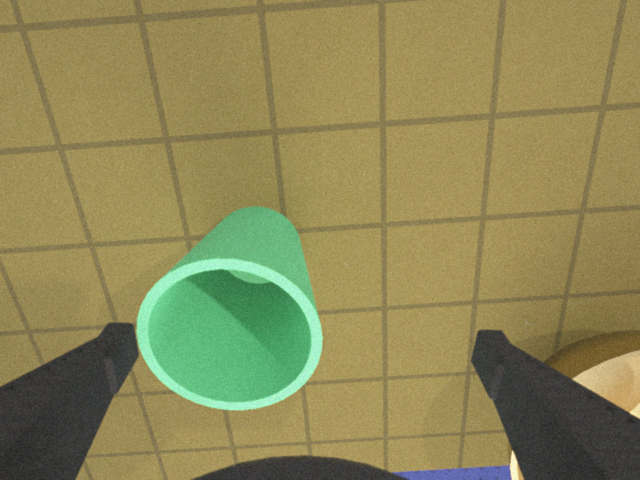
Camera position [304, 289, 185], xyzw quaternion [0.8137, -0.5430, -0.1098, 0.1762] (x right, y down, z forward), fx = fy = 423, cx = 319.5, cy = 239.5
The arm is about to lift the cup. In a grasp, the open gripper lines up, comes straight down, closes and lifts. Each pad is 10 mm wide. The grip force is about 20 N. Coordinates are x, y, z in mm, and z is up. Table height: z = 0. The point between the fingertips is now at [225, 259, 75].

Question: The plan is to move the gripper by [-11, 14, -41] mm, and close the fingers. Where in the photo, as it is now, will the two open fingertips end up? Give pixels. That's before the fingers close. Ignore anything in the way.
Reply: [135, 286] and [397, 292]

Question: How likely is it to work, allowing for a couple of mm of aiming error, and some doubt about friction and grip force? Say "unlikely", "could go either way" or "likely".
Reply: likely
